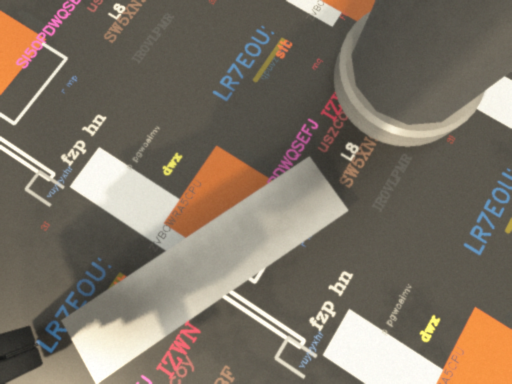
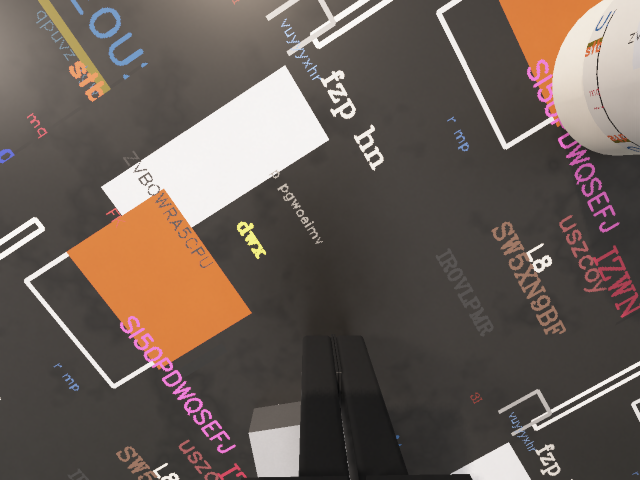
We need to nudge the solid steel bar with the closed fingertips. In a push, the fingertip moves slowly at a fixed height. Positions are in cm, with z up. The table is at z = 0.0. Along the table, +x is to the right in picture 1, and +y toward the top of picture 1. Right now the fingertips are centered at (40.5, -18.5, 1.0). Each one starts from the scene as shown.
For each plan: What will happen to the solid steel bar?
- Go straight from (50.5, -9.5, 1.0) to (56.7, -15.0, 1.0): It slides, and turns clockwise by about 40° (seen from above).
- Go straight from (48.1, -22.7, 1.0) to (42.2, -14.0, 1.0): It slides, and turns clockwise by about 40° (seen from above).
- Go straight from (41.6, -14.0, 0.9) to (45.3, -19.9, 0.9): It slides, and turns counterclockwise by about 25° (seen from above).
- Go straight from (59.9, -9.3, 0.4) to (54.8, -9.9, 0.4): It slides, and turns counterclockwise by about 5° (seen from above).
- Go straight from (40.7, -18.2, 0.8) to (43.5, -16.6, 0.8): It slides along with almost no turn.
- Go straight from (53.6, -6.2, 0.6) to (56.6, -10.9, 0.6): It slides, and turns clockwise by about 20° (seen from above).
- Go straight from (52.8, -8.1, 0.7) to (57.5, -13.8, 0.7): It slides, and turns clockwise by about 35° (seen from above).
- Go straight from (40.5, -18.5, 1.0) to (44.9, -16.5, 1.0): It slides along with almost no turn.
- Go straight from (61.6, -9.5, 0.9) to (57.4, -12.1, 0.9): It slides along with almost no turn.
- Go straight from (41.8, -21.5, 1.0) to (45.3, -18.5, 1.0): It slides along with almost no turn.
